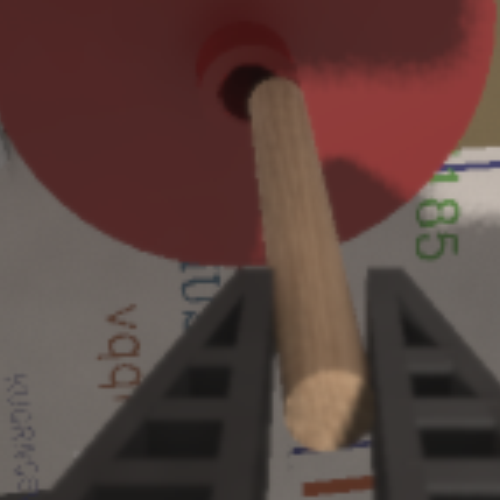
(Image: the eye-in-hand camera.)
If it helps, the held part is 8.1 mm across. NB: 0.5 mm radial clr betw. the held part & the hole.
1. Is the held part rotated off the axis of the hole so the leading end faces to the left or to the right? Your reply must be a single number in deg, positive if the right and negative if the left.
2.4
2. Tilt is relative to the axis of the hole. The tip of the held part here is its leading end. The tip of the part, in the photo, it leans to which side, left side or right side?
right
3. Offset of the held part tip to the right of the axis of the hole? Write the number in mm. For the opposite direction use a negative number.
3
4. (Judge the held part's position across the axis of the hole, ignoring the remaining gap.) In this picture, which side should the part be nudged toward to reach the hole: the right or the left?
It should be nudged toward the left.
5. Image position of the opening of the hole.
[250, 93]
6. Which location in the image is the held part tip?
[277, 103]
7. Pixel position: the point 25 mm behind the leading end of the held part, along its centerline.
[289, 174]
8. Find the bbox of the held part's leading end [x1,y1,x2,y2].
[250, 78, 304, 129]
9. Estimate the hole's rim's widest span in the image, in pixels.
60
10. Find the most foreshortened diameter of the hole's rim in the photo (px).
55
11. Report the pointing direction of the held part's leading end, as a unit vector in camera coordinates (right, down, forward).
[-0.10, -0.30, 0.95]
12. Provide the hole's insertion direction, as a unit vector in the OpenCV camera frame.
[-0.14, -0.29, 0.95]
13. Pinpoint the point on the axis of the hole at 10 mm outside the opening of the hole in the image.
[256, 117]
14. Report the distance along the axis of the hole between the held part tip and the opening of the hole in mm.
5 mm
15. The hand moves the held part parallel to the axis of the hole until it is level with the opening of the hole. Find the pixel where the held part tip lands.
[273, 91]
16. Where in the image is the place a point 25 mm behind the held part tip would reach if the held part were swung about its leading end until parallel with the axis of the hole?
[298, 173]
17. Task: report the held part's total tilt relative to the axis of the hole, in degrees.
2.5
